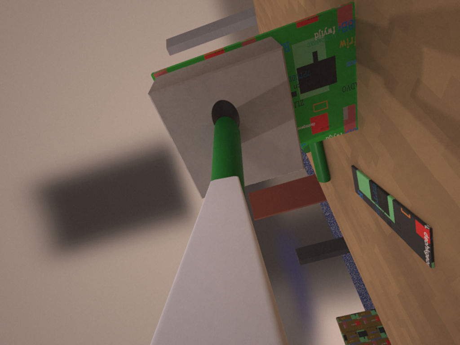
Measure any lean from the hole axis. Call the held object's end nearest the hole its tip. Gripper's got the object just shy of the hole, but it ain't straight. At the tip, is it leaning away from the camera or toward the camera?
Toward

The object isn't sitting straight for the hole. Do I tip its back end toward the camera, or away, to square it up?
Toward

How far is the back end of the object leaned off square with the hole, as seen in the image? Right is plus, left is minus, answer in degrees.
-4°

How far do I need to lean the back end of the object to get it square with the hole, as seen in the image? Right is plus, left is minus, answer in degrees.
4°

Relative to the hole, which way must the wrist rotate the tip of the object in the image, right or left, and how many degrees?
Left, 4 degrees

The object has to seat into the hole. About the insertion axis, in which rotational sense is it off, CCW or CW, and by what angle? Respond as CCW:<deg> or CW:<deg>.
CW:4

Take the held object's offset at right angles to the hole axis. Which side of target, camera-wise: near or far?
Far.
